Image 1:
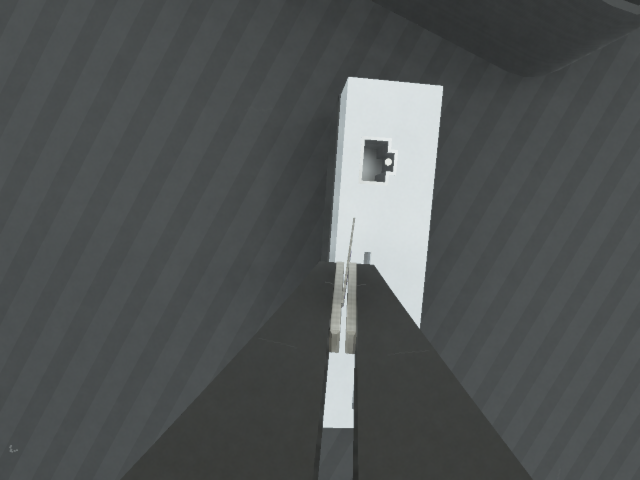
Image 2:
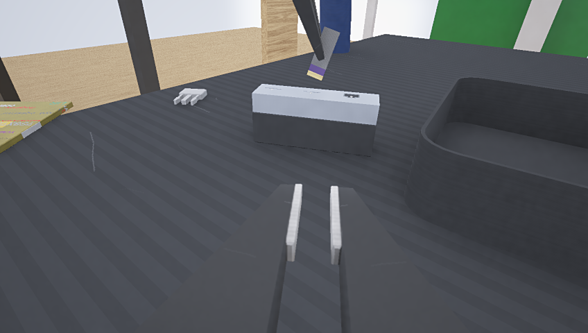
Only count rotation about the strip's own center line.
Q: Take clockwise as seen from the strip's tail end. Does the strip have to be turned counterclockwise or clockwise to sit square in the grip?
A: Counterclockwise

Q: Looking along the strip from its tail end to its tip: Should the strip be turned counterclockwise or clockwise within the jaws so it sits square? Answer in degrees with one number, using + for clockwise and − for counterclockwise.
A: -5

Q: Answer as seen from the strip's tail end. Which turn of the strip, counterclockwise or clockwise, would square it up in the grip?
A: Counterclockwise
